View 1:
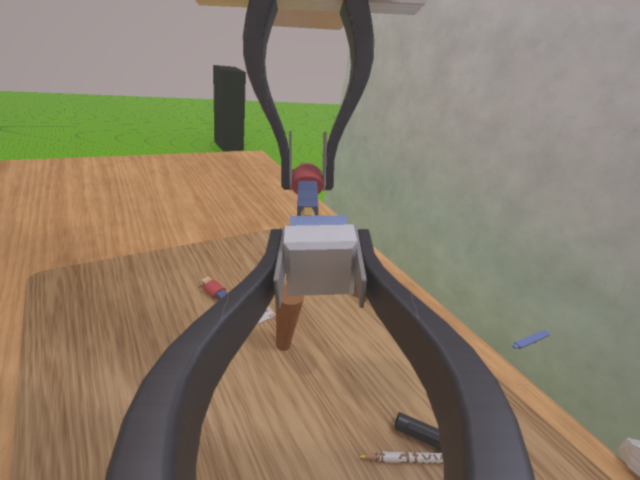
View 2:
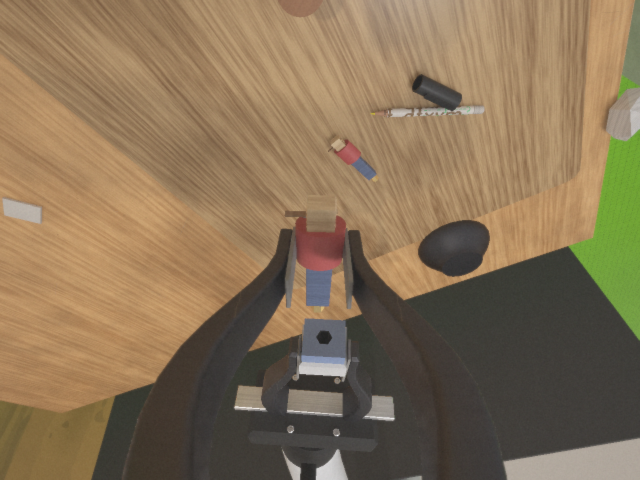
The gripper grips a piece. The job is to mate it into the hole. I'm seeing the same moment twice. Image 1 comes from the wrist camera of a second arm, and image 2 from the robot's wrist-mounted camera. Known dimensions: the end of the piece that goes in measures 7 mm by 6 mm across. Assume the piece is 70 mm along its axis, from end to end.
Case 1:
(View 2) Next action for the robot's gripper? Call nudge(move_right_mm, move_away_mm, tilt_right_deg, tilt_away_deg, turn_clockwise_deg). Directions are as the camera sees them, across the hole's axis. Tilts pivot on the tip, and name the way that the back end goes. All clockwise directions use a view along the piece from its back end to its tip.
nudge(4.2, -4.2, 0, 0, 2)
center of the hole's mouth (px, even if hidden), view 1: (318, 238)
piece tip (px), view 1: (307, 219)
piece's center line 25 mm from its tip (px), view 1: (307, 197)
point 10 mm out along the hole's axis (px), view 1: (317, 226)
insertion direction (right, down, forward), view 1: [0.04, 0.53, -0.85]
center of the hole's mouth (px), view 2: (324, 337)
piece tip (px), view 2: (317, 307)
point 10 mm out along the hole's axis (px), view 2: (324, 328)
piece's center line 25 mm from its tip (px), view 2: (318, 278)
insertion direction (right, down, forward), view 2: [-0.02, 0.66, 0.75]
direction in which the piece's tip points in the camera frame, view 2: [-0.03, 0.66, 0.75]
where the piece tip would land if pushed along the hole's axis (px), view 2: (316, 329)
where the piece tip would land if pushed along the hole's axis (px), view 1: (308, 246)
